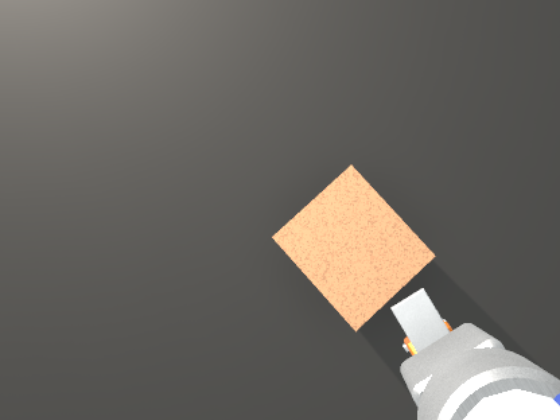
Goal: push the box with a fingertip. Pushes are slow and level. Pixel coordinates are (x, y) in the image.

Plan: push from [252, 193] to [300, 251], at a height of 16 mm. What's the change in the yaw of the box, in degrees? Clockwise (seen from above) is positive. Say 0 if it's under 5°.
-35
